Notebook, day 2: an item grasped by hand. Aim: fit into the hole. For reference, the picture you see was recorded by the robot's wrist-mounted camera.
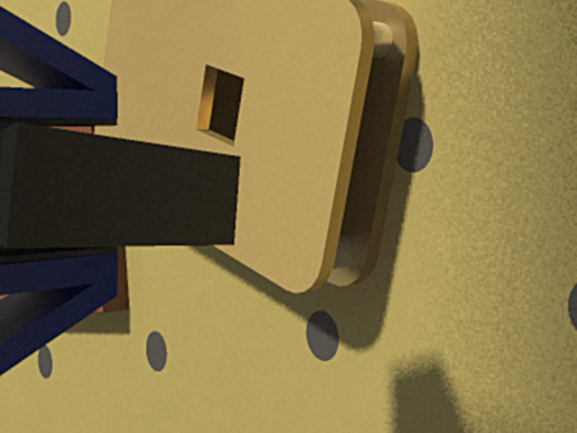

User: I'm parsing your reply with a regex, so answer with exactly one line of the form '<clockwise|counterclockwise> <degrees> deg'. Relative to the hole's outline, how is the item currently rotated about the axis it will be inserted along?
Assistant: counterclockwise 15 deg

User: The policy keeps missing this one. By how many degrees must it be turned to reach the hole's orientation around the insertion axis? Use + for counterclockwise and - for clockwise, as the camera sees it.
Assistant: -15°

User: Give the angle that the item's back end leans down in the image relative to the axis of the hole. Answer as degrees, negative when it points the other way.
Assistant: -6

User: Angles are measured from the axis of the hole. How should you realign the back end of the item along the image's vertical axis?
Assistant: Tilt it down

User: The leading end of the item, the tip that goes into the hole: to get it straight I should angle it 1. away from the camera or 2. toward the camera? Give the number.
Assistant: 2

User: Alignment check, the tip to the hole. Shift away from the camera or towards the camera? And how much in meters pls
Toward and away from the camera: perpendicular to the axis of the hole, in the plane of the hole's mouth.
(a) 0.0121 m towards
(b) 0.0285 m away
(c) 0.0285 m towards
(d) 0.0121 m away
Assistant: b

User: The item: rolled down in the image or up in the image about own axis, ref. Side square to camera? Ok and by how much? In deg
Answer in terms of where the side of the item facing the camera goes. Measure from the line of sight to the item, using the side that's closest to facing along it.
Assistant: up, 1 degree
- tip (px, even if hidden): (204, 198)
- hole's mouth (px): (219, 104)
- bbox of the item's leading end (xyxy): [170, 160, 238, 238]
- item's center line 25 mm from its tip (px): (44, 187)
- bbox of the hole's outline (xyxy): [196, 64, 244, 146]
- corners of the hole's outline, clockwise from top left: (205, 64), (244, 78), (233, 146), (196, 129)
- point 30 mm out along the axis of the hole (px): (31, 97)
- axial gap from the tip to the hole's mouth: 0.0215 m
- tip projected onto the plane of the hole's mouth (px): (339, 192)
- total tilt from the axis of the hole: 22 degrees
